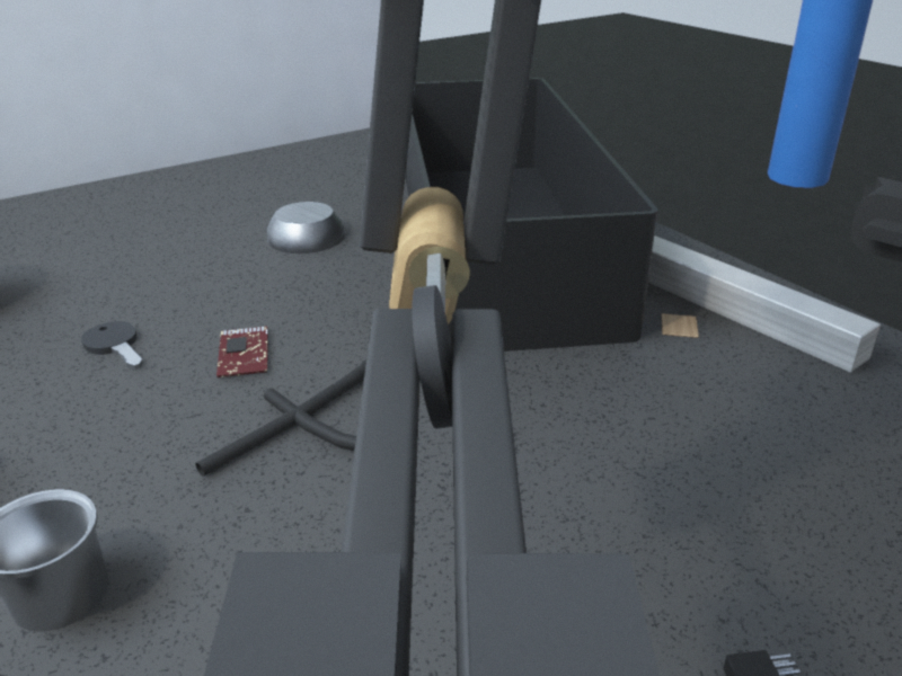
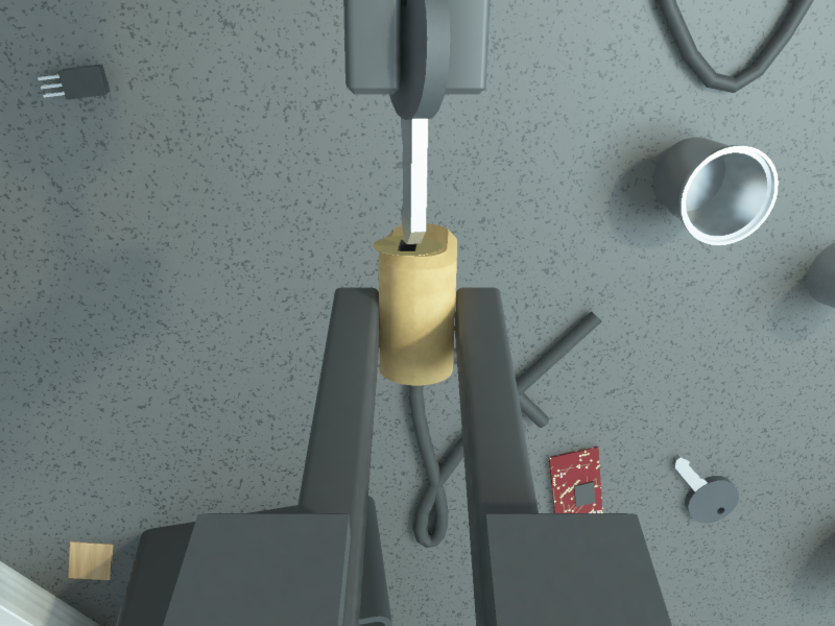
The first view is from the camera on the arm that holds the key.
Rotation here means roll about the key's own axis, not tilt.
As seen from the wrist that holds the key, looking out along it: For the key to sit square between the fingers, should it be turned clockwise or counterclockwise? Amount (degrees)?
clockwise, 11°
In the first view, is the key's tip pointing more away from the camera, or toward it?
away
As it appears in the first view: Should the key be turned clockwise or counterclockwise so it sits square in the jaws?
clockwise
